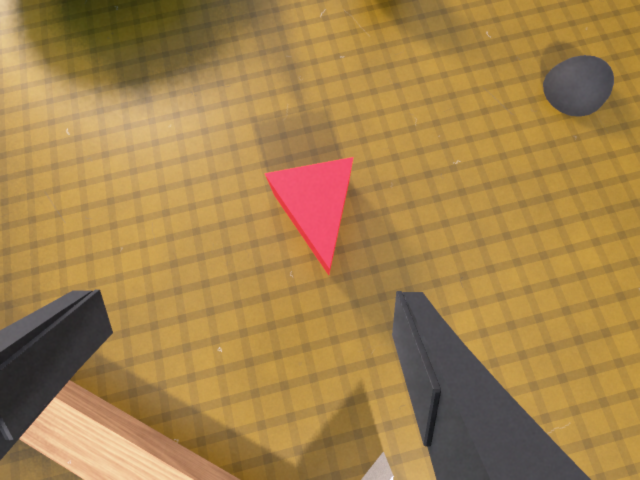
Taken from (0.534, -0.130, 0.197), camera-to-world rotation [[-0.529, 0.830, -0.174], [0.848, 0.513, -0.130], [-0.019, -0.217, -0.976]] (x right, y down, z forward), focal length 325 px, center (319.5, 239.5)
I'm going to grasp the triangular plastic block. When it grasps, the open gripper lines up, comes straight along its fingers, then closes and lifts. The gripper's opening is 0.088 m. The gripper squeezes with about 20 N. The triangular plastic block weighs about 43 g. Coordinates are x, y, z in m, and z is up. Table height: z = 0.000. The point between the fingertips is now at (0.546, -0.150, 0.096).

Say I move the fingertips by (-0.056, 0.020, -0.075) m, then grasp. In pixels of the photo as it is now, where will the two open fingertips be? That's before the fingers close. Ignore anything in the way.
(288, 243) and (447, 243)

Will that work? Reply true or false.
true
